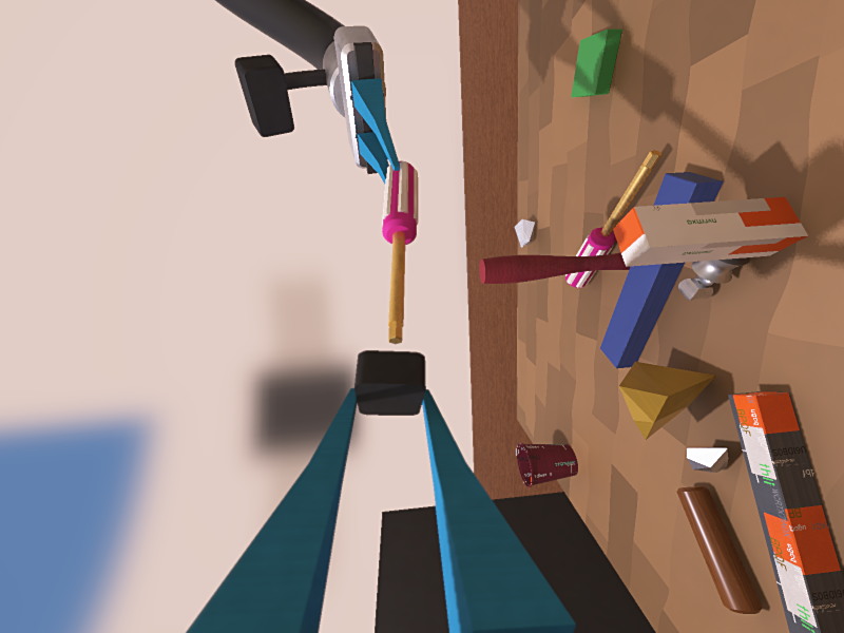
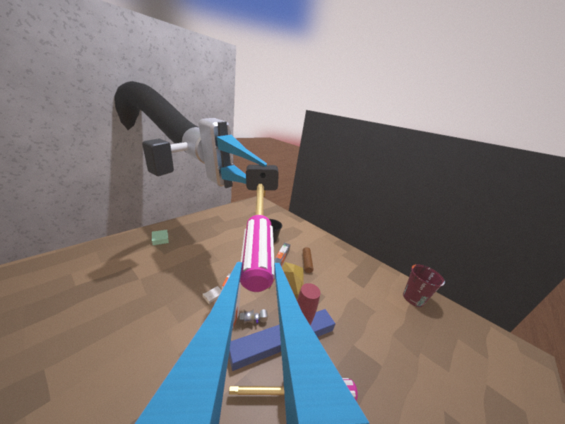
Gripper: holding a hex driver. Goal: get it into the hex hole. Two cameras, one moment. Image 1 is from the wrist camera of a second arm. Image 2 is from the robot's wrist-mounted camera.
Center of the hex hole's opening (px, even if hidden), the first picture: (377, 370)
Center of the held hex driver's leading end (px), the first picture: (395, 341)
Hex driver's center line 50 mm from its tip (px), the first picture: (398, 270)
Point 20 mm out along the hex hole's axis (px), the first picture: (379, 336)
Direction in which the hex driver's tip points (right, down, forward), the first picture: [0.01, 0.83, -0.56]
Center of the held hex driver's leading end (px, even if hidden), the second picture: (260, 186)
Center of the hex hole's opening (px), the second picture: (262, 175)
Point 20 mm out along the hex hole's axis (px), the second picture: (262, 181)
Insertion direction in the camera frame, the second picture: [-0.07, -0.54, 0.84]
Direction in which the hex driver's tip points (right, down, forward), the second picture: [-0.07, -0.54, 0.84]
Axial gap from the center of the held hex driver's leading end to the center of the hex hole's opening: 15.9 mm
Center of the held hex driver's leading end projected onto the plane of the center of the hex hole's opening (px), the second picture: (260, 181)
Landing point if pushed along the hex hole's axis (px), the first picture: (394, 368)
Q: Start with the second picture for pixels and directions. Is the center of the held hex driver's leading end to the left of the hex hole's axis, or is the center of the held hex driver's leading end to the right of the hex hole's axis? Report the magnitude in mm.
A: Left, 2.8 mm
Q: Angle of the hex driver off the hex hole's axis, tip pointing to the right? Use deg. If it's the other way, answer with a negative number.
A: 0
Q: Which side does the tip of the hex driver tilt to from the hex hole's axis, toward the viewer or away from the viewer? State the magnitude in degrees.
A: 0°
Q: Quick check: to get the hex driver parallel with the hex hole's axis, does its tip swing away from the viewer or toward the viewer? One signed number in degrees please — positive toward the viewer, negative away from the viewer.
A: 0
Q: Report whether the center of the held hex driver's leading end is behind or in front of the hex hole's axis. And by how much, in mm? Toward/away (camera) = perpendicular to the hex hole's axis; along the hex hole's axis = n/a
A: Behind, 8.6 mm
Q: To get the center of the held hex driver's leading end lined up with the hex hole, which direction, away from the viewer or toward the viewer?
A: Toward
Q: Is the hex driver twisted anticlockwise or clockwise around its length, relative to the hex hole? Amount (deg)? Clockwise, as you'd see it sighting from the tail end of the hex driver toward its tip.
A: Can't tell exactly from this view: probably between 8° clockwise and 27° anticlockwise. A closer look or another angle would help.
